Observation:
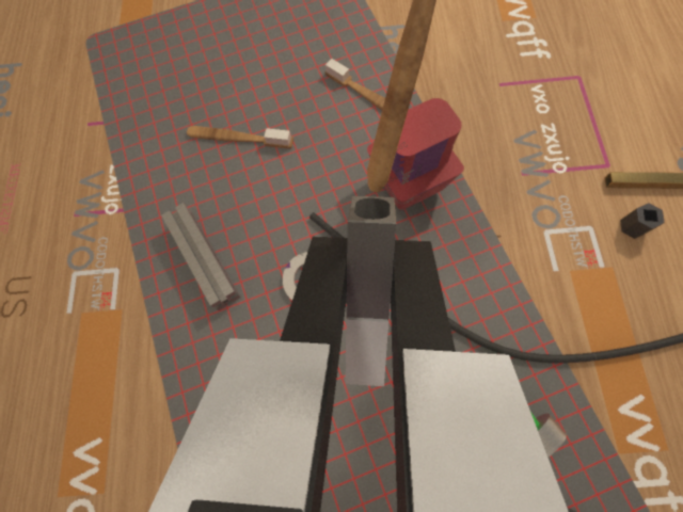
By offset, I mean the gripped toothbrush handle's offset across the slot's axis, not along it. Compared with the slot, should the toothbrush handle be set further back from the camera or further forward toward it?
Further back

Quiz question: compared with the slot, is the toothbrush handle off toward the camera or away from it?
Toward it

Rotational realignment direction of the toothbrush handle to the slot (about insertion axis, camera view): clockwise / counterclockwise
clockwise

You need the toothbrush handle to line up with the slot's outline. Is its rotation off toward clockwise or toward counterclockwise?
It's off toward counterclockwise.

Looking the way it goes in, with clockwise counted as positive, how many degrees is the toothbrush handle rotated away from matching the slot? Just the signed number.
-11

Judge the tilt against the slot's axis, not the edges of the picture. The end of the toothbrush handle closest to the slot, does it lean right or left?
It leans left.

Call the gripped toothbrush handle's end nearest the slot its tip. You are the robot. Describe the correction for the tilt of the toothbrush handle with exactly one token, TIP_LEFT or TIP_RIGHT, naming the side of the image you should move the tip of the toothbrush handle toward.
TIP_RIGHT

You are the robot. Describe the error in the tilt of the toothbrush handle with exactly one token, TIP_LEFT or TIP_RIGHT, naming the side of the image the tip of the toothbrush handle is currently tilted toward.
TIP_LEFT
